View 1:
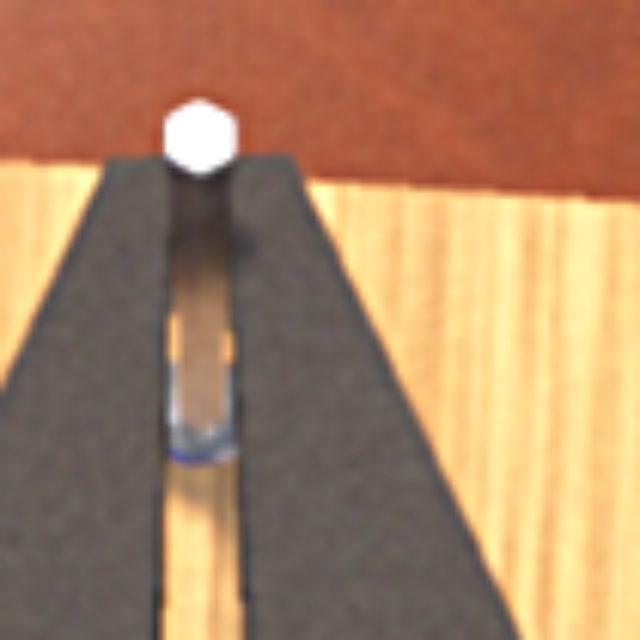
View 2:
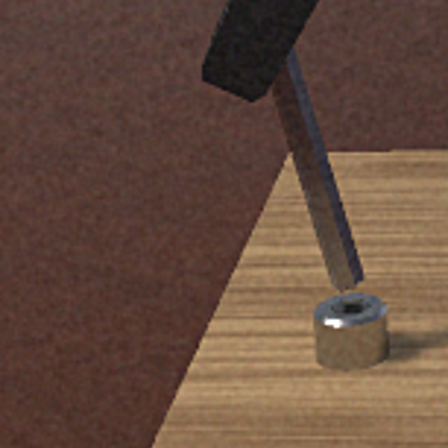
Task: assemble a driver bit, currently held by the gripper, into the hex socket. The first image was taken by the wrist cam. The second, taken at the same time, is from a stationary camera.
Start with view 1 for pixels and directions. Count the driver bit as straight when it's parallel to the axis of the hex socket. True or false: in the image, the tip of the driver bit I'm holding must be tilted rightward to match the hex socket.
False

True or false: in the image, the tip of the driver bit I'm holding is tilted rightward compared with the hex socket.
True

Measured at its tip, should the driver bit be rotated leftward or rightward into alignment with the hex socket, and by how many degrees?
Leftward, 3°

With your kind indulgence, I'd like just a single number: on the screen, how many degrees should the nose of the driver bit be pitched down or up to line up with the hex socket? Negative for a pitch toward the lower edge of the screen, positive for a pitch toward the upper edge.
+13°

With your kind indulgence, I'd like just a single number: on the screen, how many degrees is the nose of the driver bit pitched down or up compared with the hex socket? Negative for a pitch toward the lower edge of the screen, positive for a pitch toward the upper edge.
-13°

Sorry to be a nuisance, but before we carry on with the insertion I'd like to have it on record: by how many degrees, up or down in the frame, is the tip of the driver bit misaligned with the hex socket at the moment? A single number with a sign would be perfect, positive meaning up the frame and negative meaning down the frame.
-13°
